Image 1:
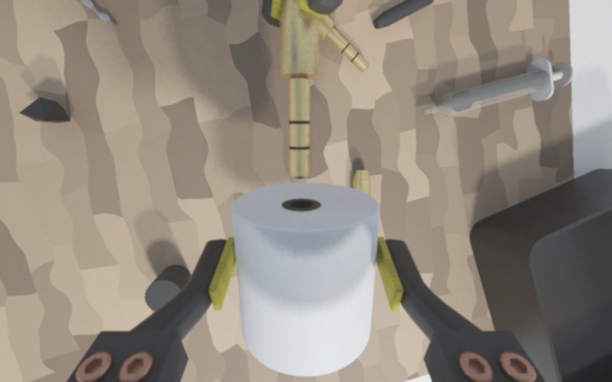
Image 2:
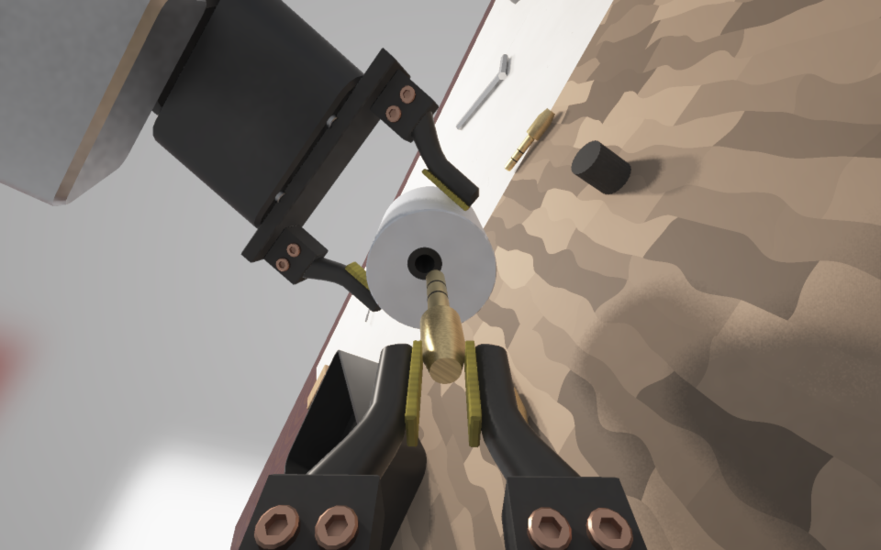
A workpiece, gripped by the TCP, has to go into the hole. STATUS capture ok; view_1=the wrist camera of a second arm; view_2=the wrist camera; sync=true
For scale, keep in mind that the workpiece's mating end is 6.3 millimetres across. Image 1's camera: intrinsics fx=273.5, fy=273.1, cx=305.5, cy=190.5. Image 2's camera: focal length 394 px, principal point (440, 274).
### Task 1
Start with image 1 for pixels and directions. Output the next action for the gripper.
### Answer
Tilt the workpiece's rear end 2.3° closer to the camera, pivoting on its tip. Shift the workpiece 1 mm right and 4 mm closer to the camera. Then slide it straight in.
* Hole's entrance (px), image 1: (301, 204)
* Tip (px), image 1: (299, 177)
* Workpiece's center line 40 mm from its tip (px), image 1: (299, 38)
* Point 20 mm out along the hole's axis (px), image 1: (301, 139)
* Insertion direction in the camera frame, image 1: [0.00, 0.96, 0.28]
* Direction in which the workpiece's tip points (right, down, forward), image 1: [-0.01, 0.97, 0.24]
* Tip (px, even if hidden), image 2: (435, 277)
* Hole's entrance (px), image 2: (424, 263)
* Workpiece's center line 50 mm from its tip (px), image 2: (445, 369)
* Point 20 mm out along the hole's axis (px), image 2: (424, 286)
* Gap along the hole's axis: 8 mm
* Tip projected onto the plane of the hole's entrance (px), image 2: (434, 269)
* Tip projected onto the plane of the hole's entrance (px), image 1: (299, 200)

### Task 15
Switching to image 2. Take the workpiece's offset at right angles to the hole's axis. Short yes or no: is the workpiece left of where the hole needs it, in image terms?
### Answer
No

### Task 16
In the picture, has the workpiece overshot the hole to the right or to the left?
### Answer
It has overshot to the right.
